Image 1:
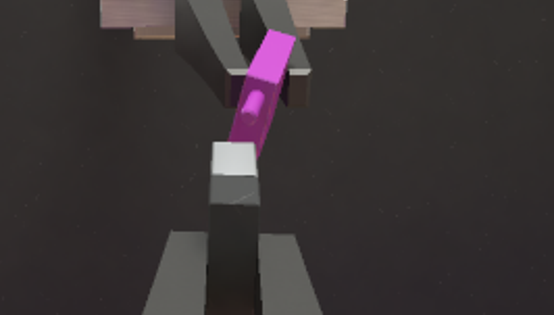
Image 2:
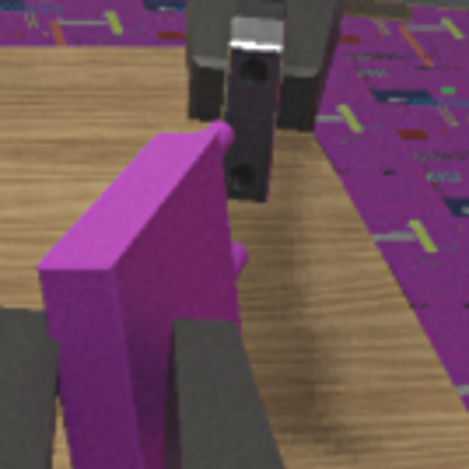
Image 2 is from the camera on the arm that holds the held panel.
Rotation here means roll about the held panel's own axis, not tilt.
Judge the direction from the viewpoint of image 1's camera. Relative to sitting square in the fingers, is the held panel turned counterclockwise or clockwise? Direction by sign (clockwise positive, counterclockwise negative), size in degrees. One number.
12
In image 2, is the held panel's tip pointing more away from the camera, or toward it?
away
